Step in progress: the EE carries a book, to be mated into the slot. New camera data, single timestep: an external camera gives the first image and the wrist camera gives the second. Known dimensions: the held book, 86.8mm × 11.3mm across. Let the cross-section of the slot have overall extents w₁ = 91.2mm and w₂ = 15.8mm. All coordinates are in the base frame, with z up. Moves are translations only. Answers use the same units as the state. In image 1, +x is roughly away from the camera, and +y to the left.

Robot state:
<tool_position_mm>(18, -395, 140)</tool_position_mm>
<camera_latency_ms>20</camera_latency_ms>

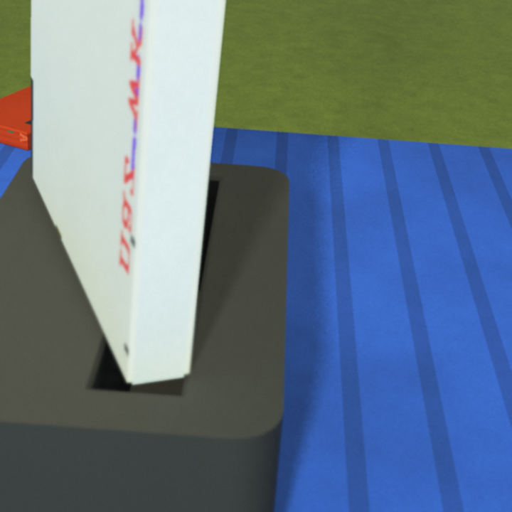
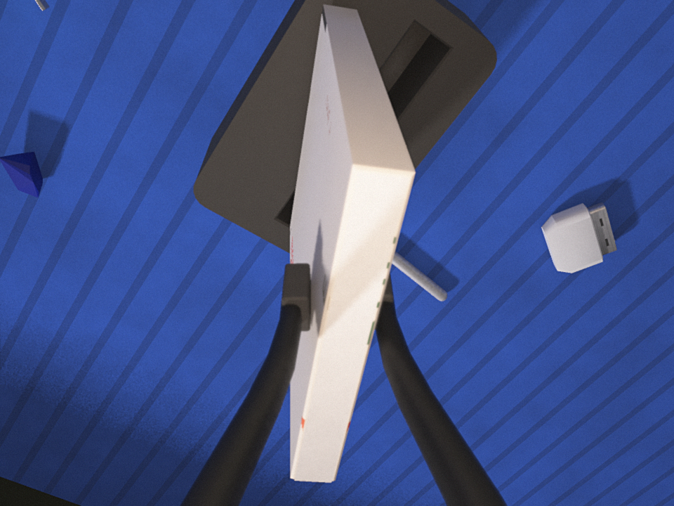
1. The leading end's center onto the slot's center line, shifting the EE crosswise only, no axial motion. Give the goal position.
(20, -410, 140)

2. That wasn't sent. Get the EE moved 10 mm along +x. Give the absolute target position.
(28, -395, 140)
